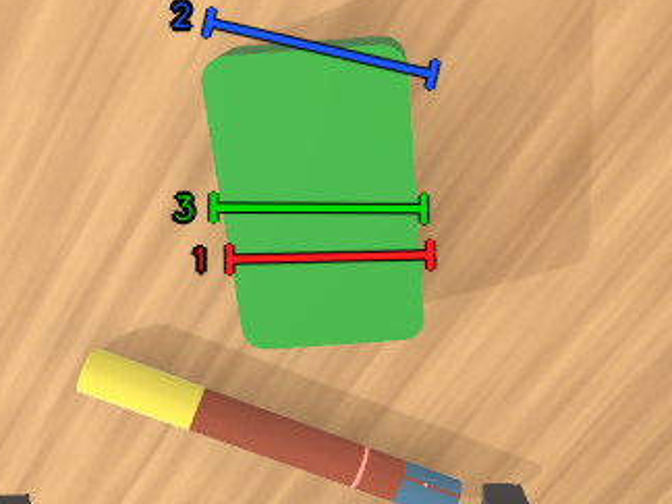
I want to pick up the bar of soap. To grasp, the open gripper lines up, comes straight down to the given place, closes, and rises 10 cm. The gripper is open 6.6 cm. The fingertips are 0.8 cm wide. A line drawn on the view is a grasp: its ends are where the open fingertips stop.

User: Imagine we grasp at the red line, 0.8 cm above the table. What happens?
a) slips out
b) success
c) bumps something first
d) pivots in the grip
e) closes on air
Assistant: b
